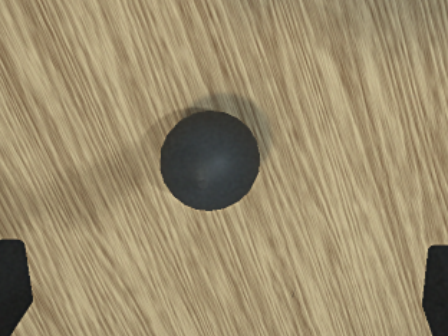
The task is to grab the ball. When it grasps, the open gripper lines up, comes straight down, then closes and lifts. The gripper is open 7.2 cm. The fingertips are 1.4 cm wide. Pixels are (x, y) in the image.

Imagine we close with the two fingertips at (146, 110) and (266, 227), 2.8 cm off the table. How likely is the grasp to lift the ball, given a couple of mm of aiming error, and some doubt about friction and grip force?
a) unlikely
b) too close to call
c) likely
b
